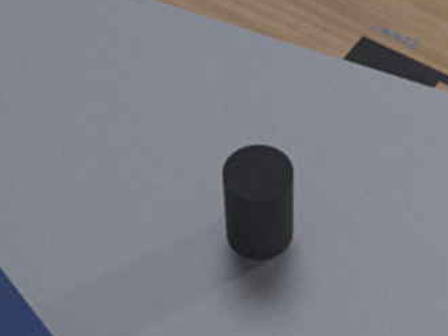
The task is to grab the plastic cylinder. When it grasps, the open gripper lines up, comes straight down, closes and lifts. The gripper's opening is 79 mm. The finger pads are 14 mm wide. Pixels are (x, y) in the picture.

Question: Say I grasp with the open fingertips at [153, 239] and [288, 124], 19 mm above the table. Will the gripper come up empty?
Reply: Yes
